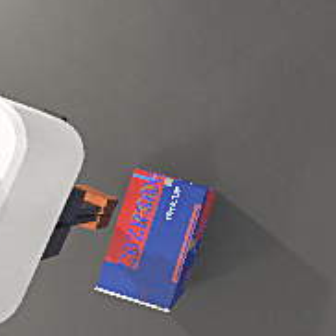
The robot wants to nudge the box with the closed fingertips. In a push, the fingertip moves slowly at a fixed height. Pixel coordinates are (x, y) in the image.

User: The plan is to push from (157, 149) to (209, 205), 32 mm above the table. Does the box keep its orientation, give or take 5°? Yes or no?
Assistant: No
